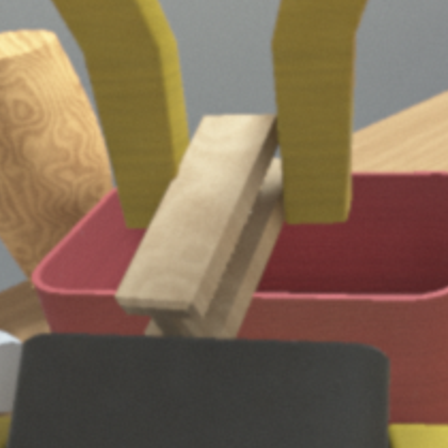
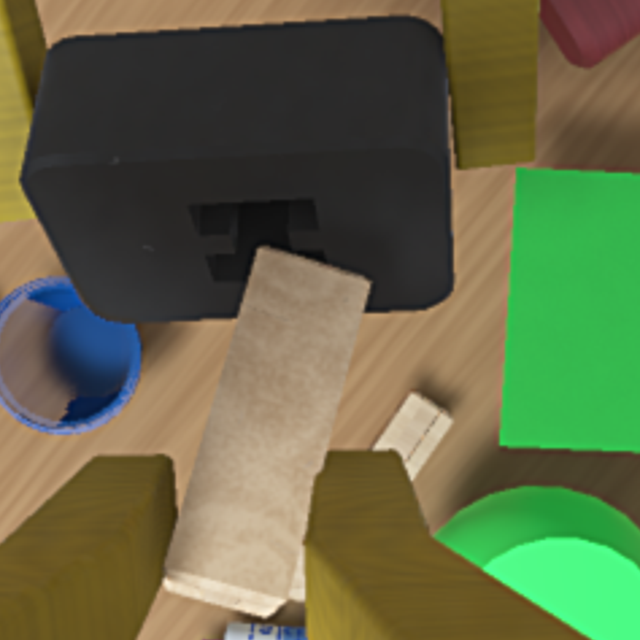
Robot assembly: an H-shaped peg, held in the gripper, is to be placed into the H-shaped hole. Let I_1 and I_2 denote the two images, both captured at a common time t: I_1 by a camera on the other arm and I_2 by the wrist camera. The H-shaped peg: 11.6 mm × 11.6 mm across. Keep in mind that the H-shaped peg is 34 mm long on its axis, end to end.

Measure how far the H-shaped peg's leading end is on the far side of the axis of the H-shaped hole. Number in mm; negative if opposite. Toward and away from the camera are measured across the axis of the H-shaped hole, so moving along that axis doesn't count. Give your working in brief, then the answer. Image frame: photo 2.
Photo 2: tip at (309, 281), H-shaped hole at (261, 242)
Photo 1: tip at (170, 331), H-shaped hole at (208, 374)
Let g be the gap along the axis, d the offset away from photo 2's camera, and s the offset to the right in photo 2
s ≈ 5.3 mm
In photo 2 it looks 3.5 mm out along the axis: 0.78 g + 0.63 d - 0.02 s = 3.5
In photo 1 it looks 5.1 mm out along the axis: 0.95 g - 0.29 d - 0.12 s = 5.1
Solving: g = 5.6 mm, d = -1.3 mm
Answer: -1.3
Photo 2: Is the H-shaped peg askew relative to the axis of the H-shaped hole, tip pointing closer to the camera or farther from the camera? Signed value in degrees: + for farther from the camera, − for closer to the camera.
-13
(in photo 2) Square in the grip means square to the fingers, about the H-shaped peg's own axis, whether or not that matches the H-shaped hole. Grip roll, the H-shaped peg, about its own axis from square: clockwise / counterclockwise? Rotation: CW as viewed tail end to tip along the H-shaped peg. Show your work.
Across its tip, its midline runs from (262, 266) to (355, 295)
Square in the fingers, that would run from (262, 271) to (355, 291)
So it's rolled about 12° clockwise
Answer: clockwise
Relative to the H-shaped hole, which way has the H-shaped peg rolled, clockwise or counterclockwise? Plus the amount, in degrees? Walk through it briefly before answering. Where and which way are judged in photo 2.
Across its tip, its midline runs from (262, 266) to (355, 295)
Matched to the H-shaped hole, that would run from (263, 273) to (355, 289)
So it's rolled about 18° clockwise
Answer: clockwise, 18 deg
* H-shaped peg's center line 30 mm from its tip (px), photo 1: (246, 163)
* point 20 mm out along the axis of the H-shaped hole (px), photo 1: (221, 234)
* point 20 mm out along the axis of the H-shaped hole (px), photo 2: (249, 402)
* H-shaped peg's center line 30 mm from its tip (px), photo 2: (231, 556)
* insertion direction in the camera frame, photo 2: [0.01, -0.87, 0.48]
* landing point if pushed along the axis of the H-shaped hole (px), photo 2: (311, 238)
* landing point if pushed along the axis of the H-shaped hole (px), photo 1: (166, 372)
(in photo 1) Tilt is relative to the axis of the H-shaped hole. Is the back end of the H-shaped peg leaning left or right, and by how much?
Right, 16°
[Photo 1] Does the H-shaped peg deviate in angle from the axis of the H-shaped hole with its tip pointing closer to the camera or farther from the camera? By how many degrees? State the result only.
closer, 8 deg
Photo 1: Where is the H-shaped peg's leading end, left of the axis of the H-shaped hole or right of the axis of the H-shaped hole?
left
